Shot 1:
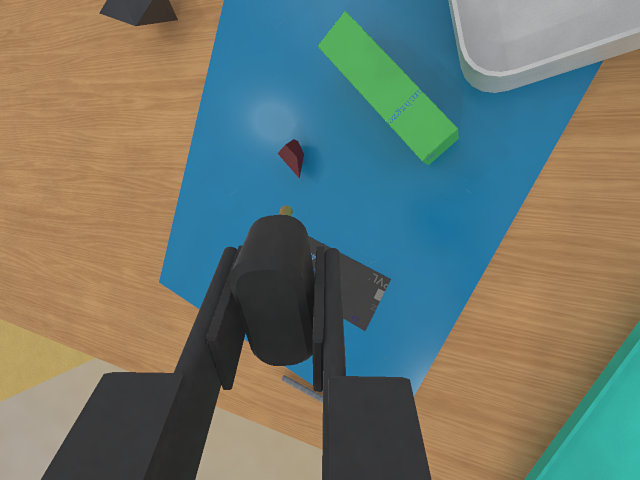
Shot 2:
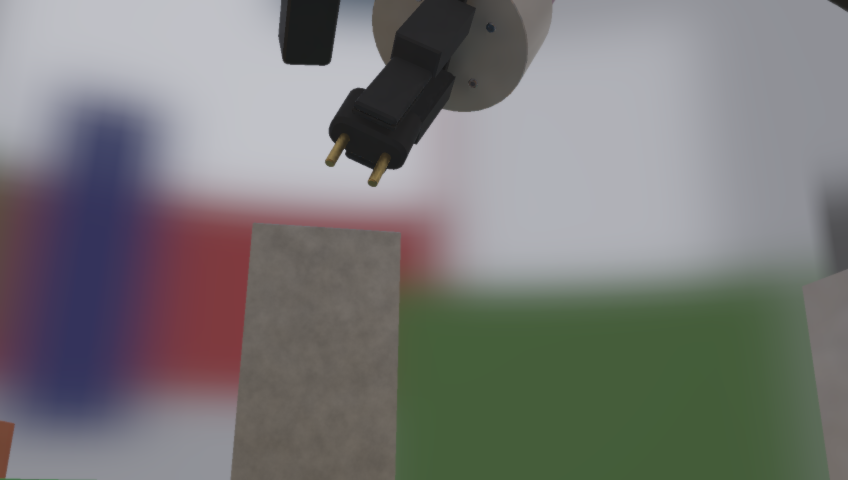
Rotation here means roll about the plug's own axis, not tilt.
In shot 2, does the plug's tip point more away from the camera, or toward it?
toward

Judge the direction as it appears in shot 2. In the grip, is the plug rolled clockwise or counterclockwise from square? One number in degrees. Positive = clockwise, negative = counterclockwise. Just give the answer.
7.1

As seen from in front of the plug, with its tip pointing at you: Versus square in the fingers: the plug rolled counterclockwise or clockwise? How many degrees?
clockwise, 7.1°

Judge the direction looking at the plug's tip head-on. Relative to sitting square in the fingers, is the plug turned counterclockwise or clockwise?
clockwise
